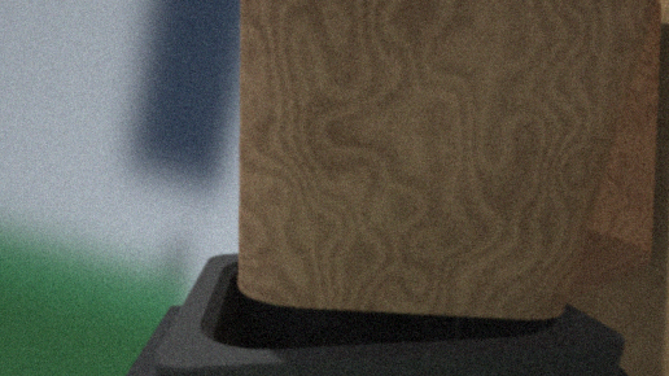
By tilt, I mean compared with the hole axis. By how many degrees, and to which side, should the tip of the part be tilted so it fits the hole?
5° to the right
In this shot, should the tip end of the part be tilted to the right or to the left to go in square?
It should be tilted to the right.
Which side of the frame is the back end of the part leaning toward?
Right
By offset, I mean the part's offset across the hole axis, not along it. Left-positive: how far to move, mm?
4.3 mm
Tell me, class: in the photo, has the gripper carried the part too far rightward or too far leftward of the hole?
It has carried it too far rightward.
